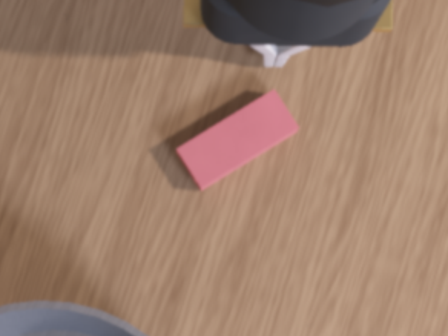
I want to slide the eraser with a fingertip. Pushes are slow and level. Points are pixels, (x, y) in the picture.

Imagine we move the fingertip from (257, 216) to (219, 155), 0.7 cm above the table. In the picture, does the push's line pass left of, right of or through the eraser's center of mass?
Left of it

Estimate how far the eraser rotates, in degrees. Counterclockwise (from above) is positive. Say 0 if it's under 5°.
-32
